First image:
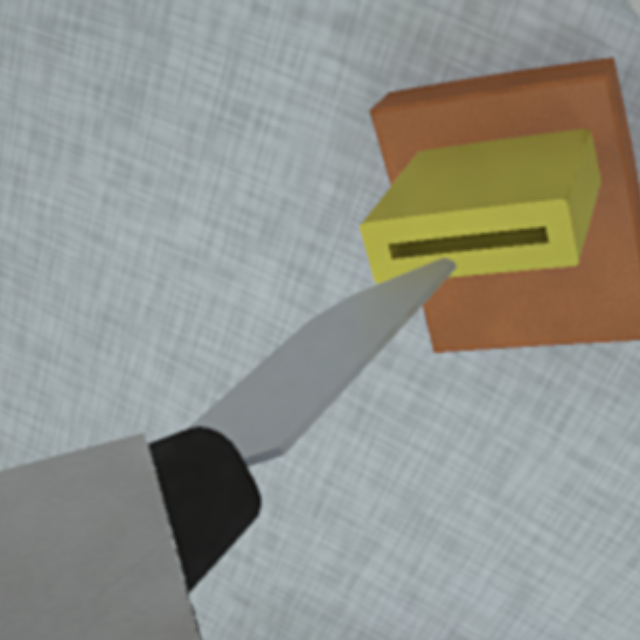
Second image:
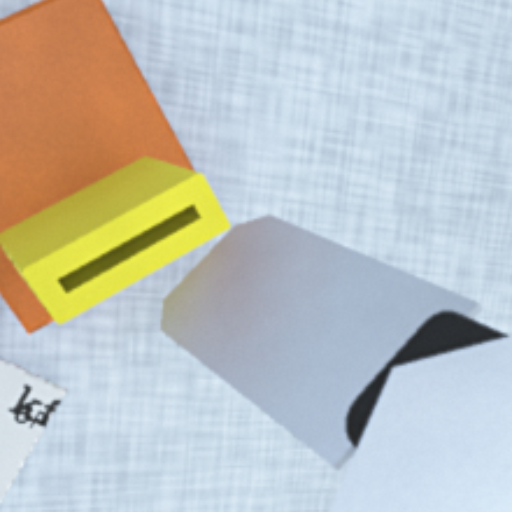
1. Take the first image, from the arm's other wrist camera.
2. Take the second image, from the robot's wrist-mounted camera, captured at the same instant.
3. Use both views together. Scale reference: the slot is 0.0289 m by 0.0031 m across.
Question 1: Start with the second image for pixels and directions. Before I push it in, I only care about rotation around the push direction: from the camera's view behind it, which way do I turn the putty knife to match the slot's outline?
Clockwise
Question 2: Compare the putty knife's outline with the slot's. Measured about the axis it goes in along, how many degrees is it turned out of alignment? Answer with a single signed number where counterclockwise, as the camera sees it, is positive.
+15.7 degrees
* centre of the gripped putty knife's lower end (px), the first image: (397, 277)
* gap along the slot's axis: 21 mm
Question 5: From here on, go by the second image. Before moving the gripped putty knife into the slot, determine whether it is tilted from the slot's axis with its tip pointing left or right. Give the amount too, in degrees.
4.9 degrees left
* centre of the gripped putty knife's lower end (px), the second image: (200, 263)
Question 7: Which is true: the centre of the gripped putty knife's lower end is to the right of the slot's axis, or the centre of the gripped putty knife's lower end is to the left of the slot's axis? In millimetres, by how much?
7 mm right
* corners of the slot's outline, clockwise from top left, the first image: (387, 243), (546, 226), (549, 243), (391, 259)
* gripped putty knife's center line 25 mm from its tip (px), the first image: (339, 334)
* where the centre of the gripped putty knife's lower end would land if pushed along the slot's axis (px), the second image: (169, 245)
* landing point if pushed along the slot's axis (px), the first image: (427, 230)
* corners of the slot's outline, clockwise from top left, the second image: (57, 279), (193, 203), (201, 218), (66, 293)
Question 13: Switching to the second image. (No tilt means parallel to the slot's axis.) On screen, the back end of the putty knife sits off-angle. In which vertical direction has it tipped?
Down
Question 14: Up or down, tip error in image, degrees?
Up 3.5°
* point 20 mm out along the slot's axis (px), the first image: (441, 289)
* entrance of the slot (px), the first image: (467, 243)
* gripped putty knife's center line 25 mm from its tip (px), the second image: (259, 297)
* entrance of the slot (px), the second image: (131, 248)
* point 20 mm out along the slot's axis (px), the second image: (156, 265)
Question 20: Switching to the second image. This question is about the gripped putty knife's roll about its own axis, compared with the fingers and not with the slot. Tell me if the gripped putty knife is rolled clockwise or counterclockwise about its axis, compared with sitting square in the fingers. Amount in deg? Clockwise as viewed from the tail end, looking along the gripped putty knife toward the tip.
20.3 degrees counterclockwise
